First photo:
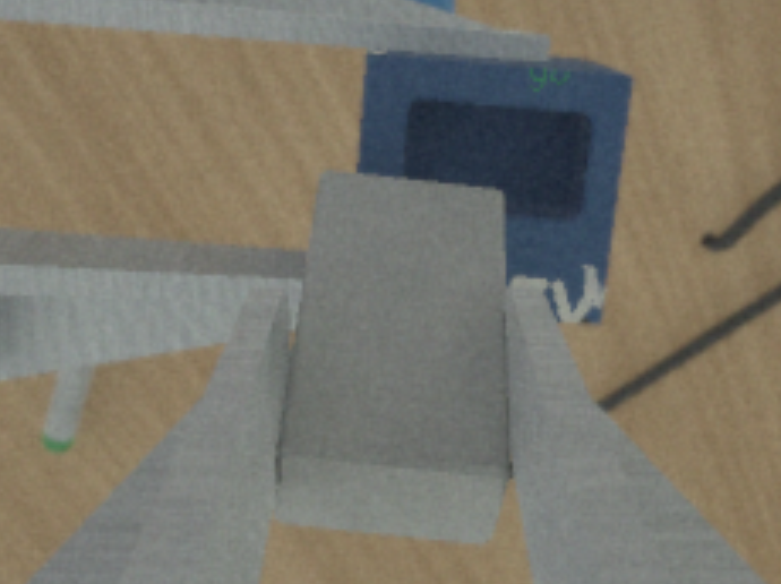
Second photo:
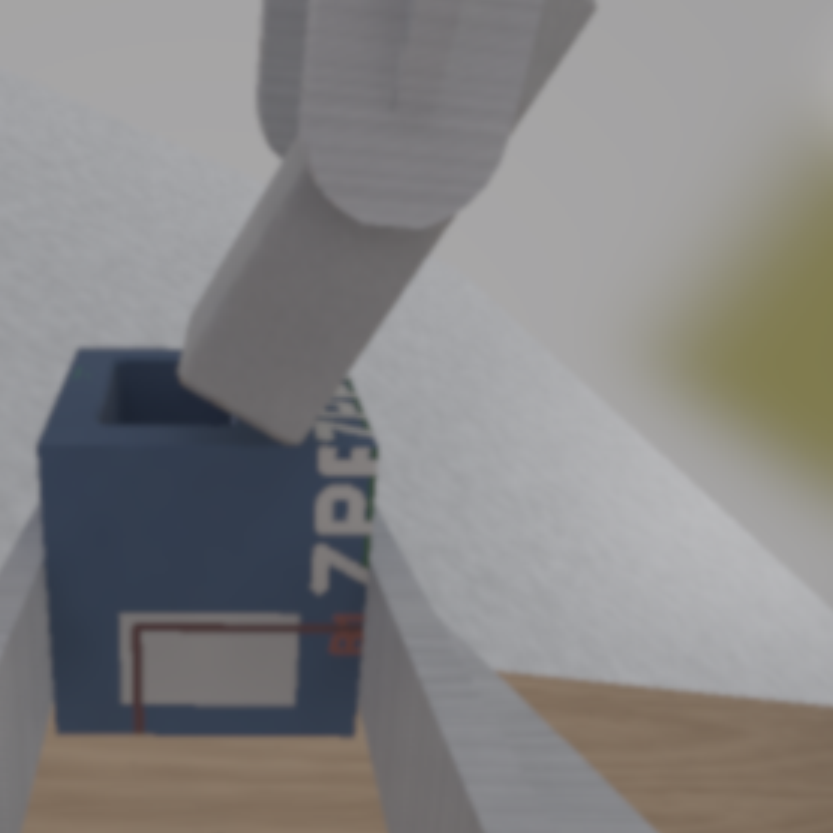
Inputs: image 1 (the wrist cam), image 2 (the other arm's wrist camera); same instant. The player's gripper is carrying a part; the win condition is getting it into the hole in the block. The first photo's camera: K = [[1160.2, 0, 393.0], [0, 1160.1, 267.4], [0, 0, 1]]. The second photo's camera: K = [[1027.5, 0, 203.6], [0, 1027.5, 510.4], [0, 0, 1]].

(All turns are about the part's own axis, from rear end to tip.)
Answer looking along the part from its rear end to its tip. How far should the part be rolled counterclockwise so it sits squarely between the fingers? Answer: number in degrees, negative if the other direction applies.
6
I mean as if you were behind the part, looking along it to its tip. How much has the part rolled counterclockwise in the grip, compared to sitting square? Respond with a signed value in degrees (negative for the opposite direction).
-6
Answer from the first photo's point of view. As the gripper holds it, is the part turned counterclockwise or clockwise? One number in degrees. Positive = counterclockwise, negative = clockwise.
-6
